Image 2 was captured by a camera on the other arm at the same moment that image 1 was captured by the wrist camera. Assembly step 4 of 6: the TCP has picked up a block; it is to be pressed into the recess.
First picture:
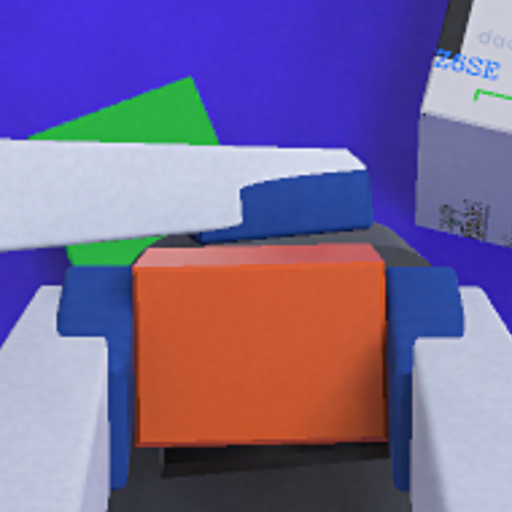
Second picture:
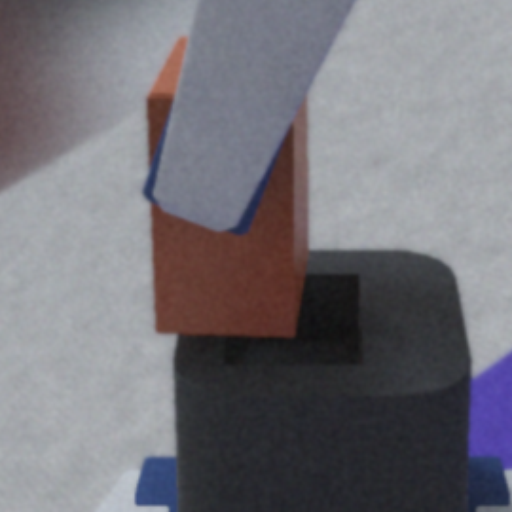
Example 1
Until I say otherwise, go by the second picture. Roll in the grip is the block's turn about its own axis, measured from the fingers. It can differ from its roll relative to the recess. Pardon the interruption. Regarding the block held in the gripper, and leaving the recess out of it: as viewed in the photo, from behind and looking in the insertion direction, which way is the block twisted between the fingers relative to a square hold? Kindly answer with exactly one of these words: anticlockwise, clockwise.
anticlockwise
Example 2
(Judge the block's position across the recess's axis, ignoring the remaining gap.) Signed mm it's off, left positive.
5.2 mm
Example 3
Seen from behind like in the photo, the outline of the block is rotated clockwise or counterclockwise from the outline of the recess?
clockwise
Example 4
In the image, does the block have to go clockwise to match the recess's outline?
No.
